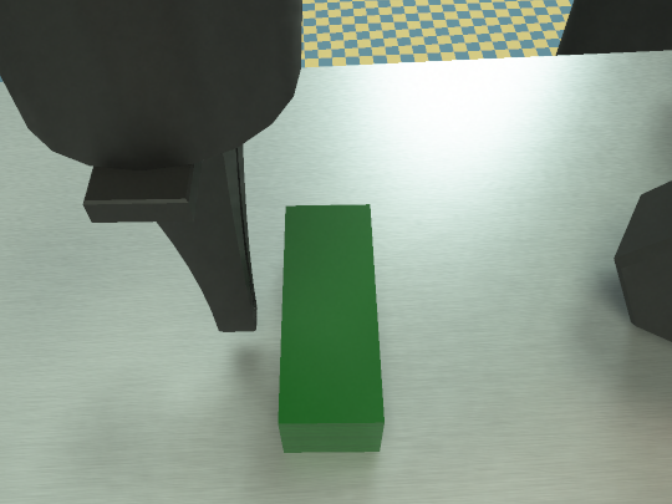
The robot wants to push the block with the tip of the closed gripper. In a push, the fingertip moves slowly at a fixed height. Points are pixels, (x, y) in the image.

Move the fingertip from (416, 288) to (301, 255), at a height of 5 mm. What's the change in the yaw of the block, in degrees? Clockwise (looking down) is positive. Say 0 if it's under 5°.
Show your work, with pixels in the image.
In the image, it goes mostly left.
The center of mass is at (329, 321). Projected to the push's height, it's at (329, 332).
The push's line passes above the center of mass.
Pushing left, above the center of mass, turns it counterclockwise.
Answer: -35
